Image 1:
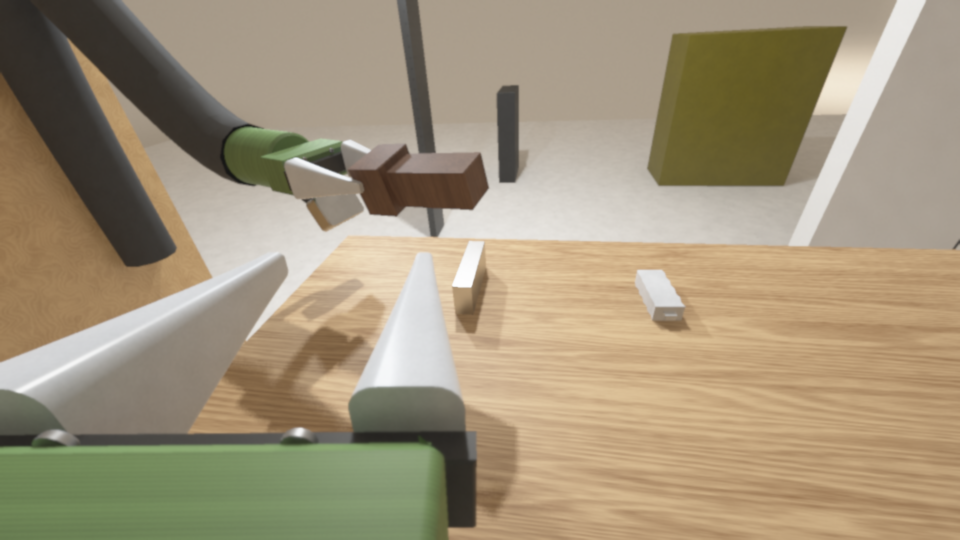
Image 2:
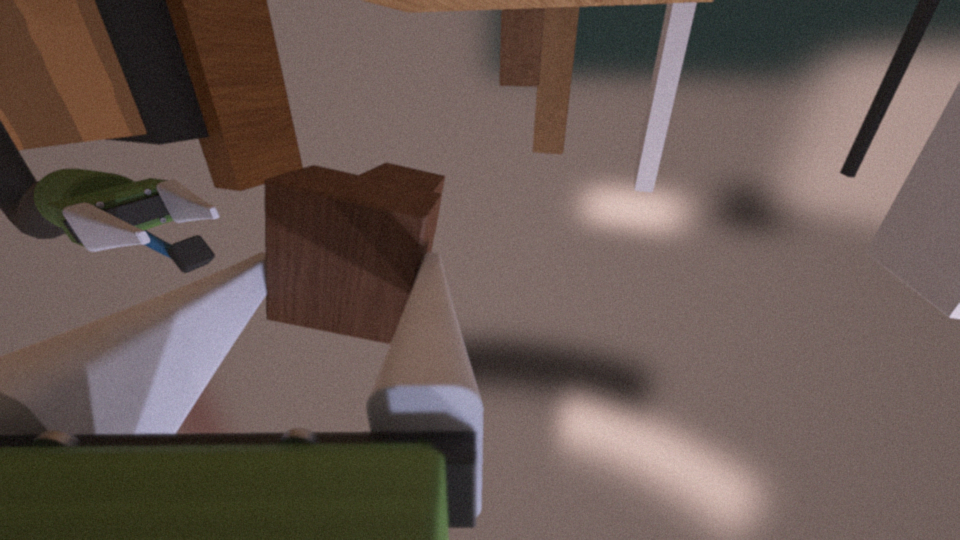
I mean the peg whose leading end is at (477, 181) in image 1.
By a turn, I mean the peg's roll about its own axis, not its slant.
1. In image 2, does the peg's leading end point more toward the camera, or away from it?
Away

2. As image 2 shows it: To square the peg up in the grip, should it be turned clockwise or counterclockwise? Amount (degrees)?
12 degrees counterclockwise

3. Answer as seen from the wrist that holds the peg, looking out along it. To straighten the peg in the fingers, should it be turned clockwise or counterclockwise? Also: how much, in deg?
12 degrees counterclockwise
